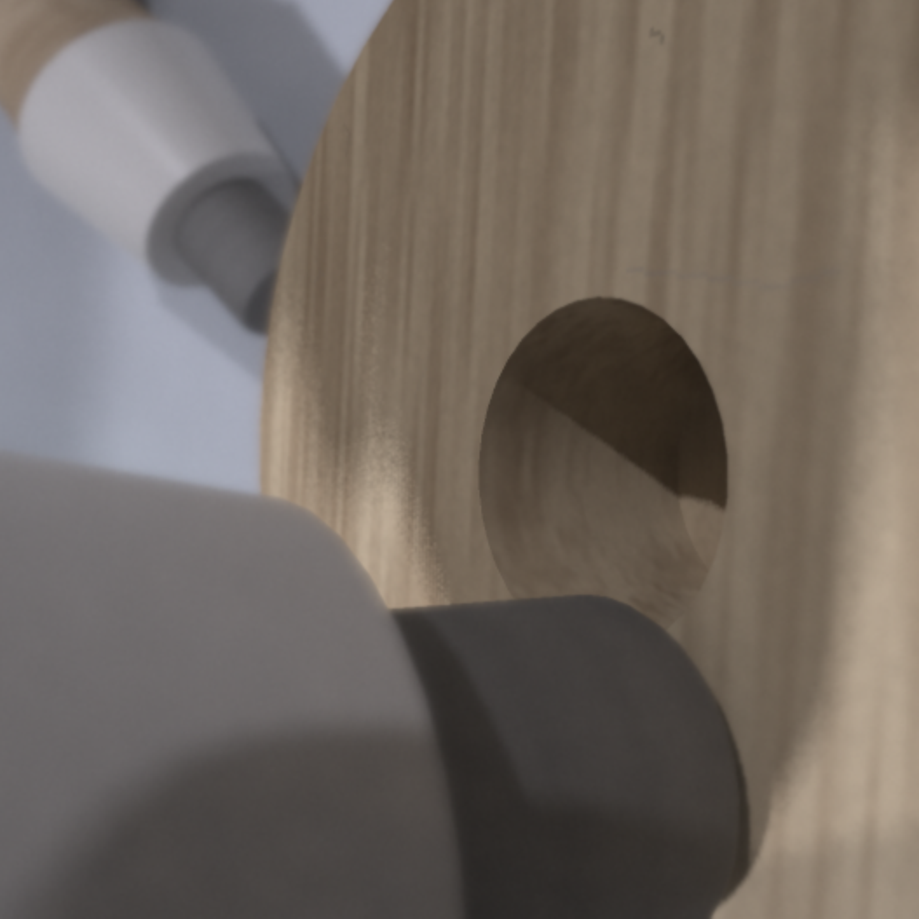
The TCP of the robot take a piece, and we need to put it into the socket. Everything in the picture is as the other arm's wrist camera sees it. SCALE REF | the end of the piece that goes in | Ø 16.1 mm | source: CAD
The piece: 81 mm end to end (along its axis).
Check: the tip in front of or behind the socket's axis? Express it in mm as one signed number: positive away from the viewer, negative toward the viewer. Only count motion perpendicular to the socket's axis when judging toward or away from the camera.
-0.2
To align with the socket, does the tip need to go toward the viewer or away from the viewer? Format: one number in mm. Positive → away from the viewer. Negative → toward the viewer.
+0.2
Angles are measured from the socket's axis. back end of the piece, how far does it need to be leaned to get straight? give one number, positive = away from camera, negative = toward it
-1.6°
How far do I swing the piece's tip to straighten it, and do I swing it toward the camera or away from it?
1.6°, away from the camera
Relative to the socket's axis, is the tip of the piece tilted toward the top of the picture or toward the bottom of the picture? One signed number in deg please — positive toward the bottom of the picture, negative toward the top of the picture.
+2.0
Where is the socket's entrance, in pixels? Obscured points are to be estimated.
[588, 474]
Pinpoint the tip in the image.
[607, 773]
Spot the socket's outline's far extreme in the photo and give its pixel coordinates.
[480, 506]
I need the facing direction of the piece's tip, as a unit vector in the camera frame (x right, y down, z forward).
[0.74, 0.04, 0.67]
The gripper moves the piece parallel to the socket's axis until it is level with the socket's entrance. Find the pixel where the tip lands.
[633, 765]
